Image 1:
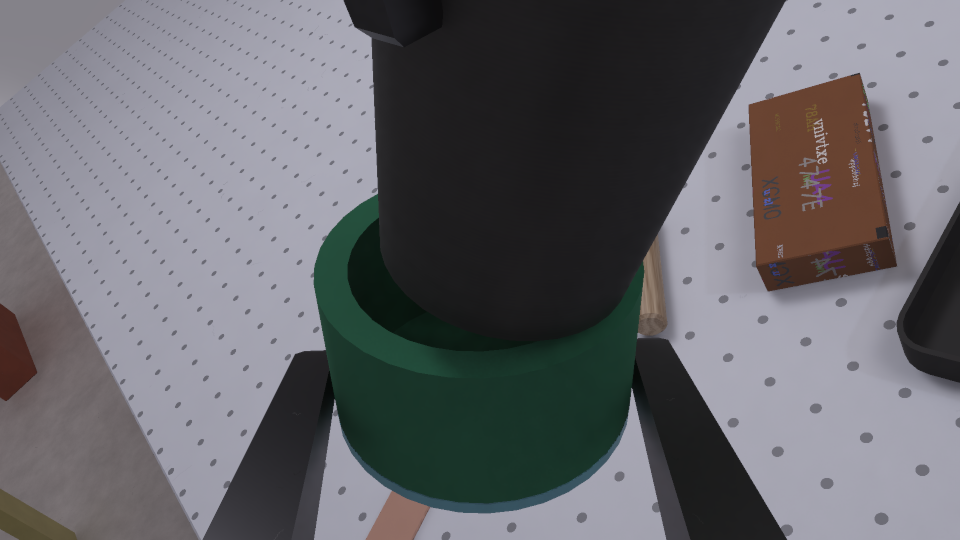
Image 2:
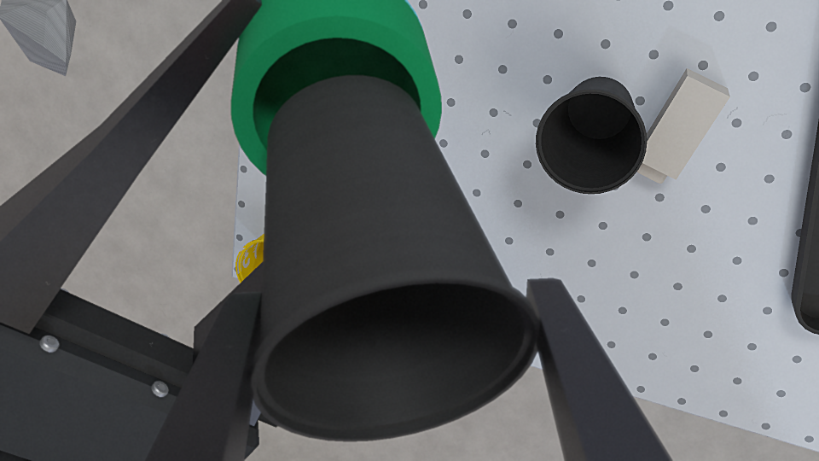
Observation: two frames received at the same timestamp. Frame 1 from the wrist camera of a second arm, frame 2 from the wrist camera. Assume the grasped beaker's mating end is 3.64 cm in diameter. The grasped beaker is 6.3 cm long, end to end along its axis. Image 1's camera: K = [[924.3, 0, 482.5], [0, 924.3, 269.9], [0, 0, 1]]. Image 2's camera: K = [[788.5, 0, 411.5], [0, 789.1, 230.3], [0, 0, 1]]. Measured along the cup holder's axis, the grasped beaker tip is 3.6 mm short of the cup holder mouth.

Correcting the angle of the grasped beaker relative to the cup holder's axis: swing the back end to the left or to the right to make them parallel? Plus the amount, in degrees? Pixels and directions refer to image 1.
10.5° left
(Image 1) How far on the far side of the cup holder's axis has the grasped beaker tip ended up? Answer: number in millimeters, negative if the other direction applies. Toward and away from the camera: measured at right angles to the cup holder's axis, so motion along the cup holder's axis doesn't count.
-2.0
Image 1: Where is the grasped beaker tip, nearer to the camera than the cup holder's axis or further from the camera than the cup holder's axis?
Nearer
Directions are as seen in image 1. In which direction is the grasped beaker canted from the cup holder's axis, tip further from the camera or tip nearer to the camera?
Further
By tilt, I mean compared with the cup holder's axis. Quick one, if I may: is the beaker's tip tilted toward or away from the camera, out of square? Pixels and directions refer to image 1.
Away
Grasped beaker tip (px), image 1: (505, 248)
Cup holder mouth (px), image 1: (478, 259)
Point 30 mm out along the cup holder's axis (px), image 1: (471, 77)
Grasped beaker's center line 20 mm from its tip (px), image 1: (532, 133)
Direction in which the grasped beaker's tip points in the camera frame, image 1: [-0.16, 0.73, 0.67]
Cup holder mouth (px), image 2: (338, 115)
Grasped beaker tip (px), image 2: (346, 138)
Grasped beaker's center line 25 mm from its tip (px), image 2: (364, 217)
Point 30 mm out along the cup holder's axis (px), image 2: (344, 192)
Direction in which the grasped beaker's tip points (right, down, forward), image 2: [-0.21, -0.74, 0.64]
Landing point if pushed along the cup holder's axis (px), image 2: (345, 130)
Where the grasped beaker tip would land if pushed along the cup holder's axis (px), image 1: (506, 267)
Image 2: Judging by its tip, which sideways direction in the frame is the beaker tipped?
Left
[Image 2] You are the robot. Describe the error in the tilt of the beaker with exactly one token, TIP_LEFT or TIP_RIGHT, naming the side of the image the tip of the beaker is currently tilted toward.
TIP_LEFT
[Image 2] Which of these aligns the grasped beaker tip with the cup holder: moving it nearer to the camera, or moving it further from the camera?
Nearer
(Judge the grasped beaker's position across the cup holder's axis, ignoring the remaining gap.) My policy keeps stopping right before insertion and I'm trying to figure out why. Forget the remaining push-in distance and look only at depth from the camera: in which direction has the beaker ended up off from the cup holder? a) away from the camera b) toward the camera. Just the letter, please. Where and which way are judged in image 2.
a
